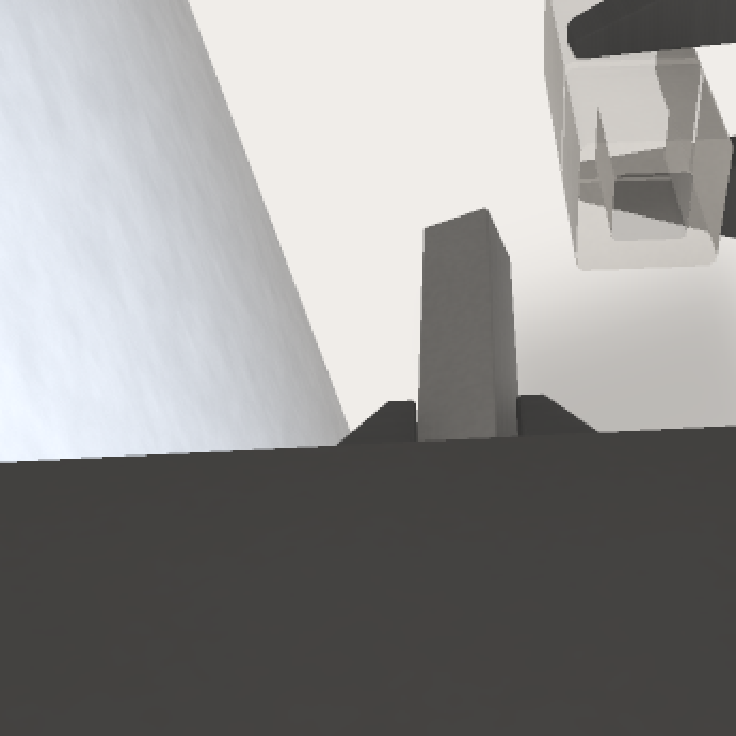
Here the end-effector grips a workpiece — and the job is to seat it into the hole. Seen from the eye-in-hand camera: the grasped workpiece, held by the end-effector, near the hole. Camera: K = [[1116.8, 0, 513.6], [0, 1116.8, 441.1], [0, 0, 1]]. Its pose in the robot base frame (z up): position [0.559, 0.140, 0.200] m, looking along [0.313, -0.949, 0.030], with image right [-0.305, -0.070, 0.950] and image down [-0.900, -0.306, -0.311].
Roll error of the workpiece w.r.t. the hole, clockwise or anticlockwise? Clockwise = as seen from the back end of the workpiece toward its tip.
Anticlockwise

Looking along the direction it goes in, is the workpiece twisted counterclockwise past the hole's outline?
Yes.

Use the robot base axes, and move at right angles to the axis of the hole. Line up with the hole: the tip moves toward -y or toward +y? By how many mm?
+y, 1 mm

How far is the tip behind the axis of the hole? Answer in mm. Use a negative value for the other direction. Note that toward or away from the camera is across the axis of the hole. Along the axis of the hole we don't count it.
0

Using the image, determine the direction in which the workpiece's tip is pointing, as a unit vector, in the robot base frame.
[0.87, -0.46, 0.20]

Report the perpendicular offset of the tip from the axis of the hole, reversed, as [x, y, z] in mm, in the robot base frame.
[-4.0, 1.1, 21.8]

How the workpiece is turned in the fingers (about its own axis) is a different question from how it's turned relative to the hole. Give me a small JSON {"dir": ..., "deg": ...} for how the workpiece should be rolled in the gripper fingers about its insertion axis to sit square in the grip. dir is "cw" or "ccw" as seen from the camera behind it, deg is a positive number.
{"dir": "cw", "deg": 20}

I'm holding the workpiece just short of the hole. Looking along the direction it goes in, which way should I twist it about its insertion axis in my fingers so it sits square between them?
Clockwise

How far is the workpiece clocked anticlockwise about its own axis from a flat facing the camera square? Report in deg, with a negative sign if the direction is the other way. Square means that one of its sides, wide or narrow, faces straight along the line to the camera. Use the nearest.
21

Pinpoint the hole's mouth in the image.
(651,207)

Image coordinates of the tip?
(467,245)

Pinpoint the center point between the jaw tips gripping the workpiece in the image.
(467,421)

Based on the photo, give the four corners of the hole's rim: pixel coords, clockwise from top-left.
(615,174), (694,171), (686,238), (610,241)

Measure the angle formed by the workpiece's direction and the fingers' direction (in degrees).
18°

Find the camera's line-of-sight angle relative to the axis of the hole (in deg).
34°

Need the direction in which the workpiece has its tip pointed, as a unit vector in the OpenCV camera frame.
[-0.04, -0.70, 0.71]

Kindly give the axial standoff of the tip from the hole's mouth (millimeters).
1 mm

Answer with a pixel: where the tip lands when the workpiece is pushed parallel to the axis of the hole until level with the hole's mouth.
(467,240)

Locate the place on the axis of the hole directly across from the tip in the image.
(652,212)

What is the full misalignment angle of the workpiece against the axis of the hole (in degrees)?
1°
